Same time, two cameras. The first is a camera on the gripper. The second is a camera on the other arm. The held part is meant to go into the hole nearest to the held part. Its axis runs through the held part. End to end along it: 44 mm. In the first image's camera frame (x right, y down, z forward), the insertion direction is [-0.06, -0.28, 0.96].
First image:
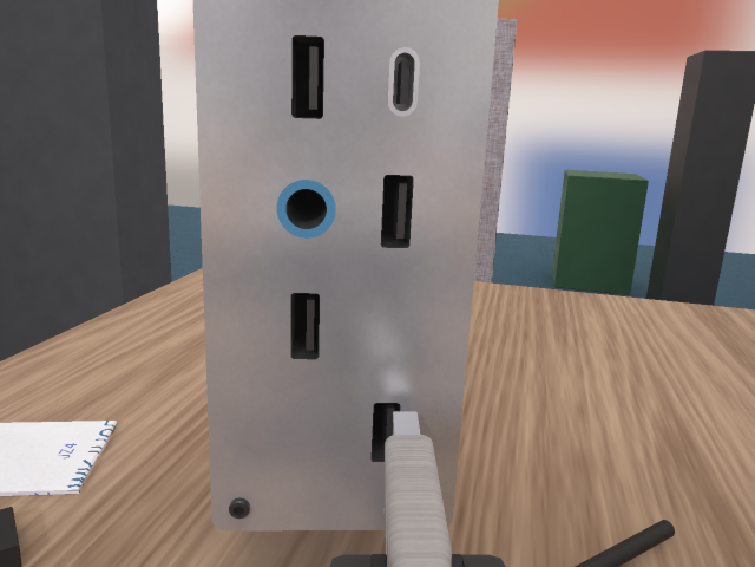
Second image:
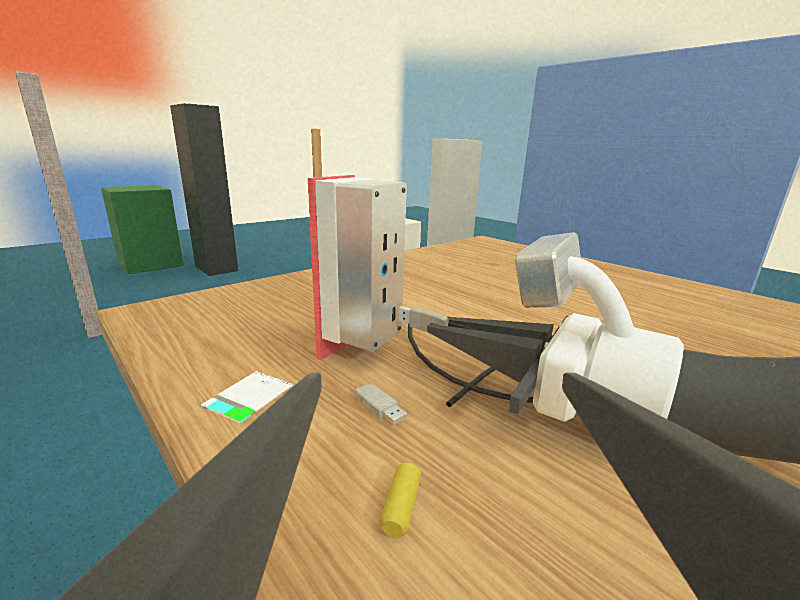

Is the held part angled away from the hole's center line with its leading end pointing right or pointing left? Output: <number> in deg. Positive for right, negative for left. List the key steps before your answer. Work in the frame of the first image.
Leading end at [404, 440]
30 mm back along its center line: [414, 551]
If it were straight, that would be at [428, 551]
The difference has a component of 13.1 px left
At about 7.2 px/mm, that's 13.1 / 7.2 = 1.8 mm
Its rear end leans asin(1.8 / 30) = 3° that way, so its leading end points right
So: 3
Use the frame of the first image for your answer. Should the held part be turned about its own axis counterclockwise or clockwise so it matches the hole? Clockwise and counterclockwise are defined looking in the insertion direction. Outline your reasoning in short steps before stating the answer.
Across its leading end, its midline runs from [392, 440] to [416, 440]
Matched to the hole, that would run from [392, 439] to [416, 440]
So it's rolled about 2° counterclockwise
So: clockwise
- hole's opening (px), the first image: [385, 432]
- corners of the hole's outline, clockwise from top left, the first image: [373, 402], [400, 403], [397, 462], [370, 462]
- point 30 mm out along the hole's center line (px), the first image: [402, 537]
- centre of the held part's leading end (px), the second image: [399, 313]
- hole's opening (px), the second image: [393, 314]
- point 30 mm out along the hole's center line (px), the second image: [425, 322]
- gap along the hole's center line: 3.8 mm
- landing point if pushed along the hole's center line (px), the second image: [395, 312]
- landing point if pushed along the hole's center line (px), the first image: [402, 430]
